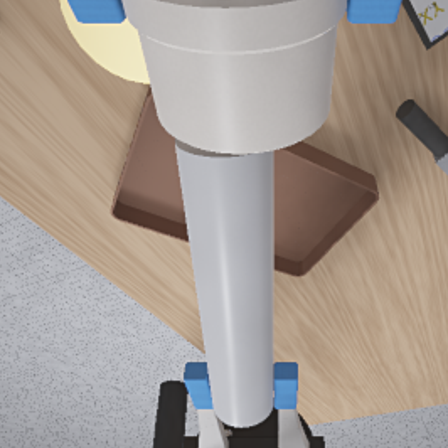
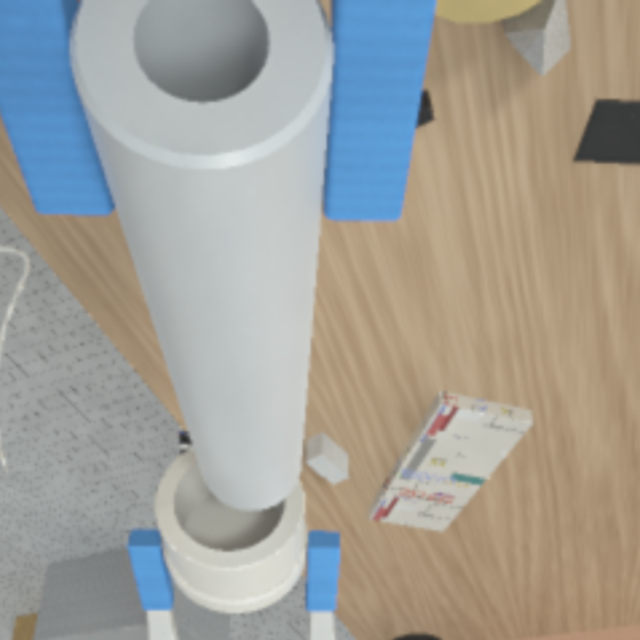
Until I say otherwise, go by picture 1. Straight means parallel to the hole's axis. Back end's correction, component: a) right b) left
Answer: a
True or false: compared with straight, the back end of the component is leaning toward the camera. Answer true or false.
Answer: true
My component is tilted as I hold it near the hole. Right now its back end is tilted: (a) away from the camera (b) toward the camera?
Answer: b
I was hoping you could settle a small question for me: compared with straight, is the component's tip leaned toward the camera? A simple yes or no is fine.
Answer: No
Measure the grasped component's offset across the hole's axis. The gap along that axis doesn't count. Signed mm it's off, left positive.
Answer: 6 mm
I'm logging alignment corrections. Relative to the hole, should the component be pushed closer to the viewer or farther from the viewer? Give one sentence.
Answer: It should be pushed closer to the viewer.
